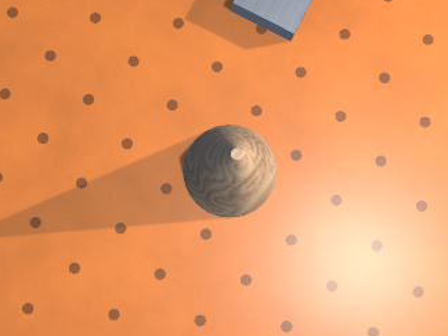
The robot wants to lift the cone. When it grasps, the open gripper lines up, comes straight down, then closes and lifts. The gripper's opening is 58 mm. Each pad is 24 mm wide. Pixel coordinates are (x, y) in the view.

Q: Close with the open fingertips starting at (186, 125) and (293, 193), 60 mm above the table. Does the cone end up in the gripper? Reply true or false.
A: true
